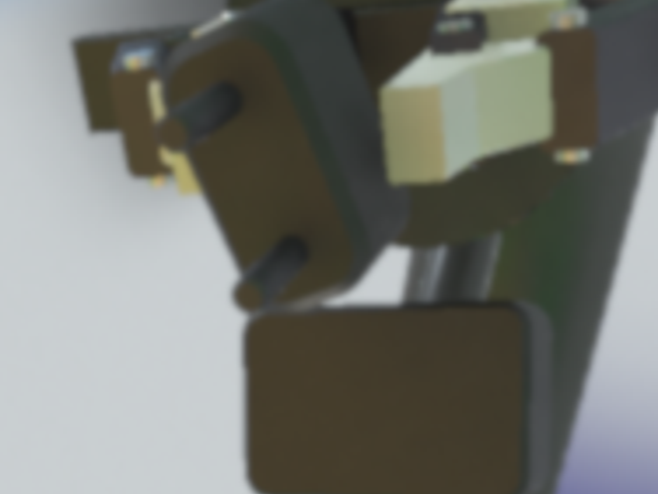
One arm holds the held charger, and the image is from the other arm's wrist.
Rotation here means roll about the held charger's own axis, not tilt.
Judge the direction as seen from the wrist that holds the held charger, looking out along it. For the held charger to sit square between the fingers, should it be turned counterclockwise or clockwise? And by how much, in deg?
Counterclockwise, 17.3°
